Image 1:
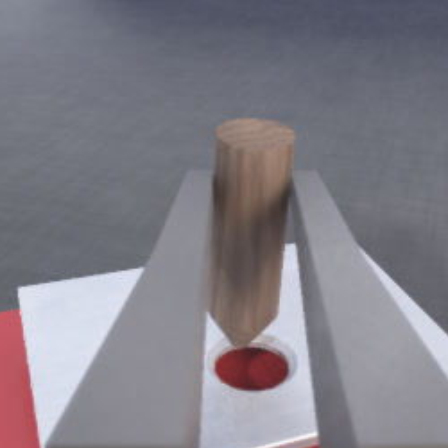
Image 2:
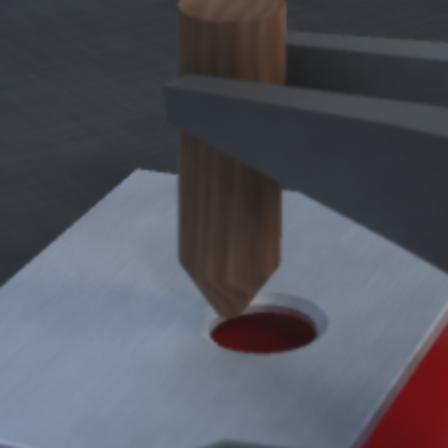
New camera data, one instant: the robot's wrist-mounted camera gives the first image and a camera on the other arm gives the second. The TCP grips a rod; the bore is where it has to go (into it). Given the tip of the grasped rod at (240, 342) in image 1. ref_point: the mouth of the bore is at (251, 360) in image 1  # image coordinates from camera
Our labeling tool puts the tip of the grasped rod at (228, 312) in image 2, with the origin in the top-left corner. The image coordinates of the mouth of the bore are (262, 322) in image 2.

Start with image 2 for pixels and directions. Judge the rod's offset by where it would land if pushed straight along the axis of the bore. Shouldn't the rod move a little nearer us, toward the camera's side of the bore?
Yes

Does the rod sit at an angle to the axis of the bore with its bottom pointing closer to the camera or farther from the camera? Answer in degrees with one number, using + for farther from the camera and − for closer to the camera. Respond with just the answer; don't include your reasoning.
0.5

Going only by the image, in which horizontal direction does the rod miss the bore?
Leftward
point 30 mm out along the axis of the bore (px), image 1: (256, 255)
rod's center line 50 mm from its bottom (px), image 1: (253, 167)
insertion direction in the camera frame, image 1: [-0.04, 0.94, 0.34]
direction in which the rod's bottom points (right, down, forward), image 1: [-0.07, 0.92, 0.38]
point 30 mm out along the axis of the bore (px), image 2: (256, 168)
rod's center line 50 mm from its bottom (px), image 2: (231, 51)
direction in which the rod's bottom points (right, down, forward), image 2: [0.05, 0.93, 0.36]
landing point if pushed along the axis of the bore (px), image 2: (229, 318)
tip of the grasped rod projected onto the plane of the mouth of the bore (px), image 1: (240, 346)

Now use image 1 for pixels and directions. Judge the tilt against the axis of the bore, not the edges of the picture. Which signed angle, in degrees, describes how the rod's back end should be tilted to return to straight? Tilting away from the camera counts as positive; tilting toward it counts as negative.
+2.4°

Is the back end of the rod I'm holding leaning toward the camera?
Yes.

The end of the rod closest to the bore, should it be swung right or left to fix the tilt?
It should be swung right.
